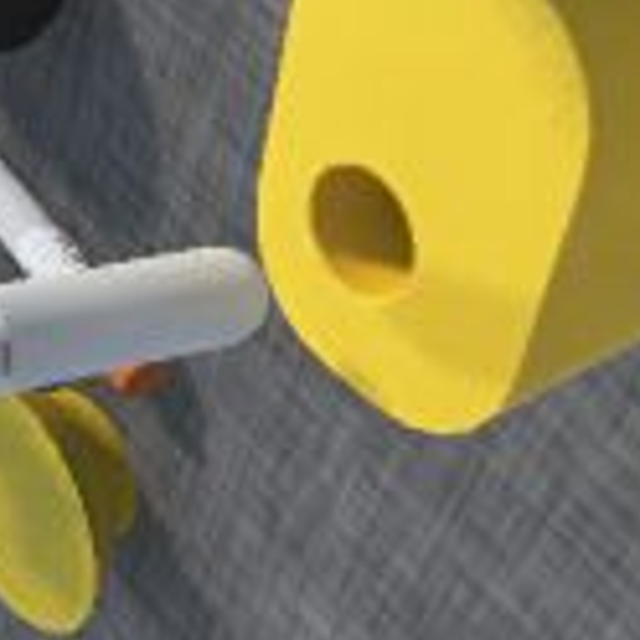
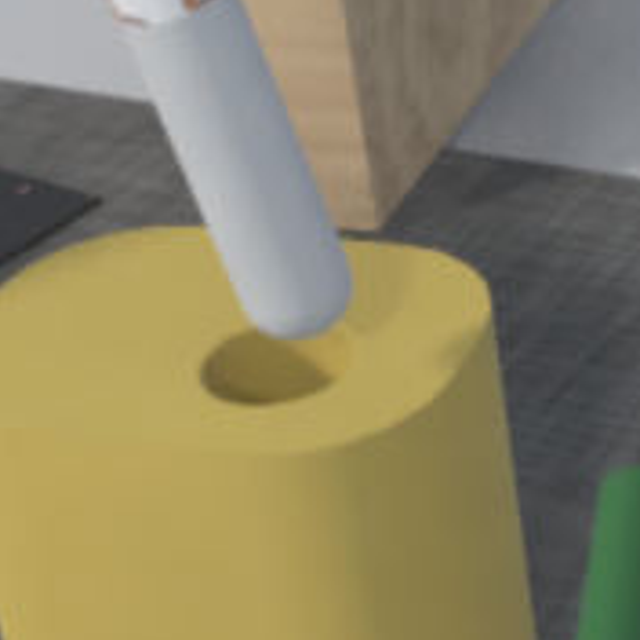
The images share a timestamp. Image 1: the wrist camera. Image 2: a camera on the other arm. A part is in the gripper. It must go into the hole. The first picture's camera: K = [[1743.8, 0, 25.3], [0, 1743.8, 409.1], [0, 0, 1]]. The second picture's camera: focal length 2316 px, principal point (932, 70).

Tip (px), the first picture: (254, 289)
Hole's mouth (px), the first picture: (359, 233)
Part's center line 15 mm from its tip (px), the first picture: (115, 316)
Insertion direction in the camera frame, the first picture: [0.81, -0.36, 0.47]
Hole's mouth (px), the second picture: (278, 360)
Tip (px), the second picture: (314, 328)
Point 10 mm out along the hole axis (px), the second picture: (258, 250)
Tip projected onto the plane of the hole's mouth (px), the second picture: (327, 399)
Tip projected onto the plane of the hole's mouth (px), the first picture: (310, 264)
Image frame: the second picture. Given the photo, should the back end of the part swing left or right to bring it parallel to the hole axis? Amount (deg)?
11° right
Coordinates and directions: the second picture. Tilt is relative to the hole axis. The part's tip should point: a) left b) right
a
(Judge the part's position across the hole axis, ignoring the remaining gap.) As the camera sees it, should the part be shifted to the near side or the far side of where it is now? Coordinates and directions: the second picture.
the far side
